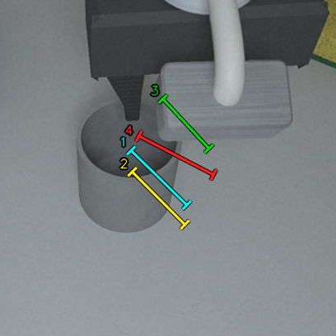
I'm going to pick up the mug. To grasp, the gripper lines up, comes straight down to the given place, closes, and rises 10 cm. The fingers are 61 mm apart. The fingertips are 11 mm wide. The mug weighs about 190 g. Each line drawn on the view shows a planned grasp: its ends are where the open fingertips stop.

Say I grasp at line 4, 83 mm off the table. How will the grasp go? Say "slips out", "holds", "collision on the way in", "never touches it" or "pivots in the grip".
never touches it
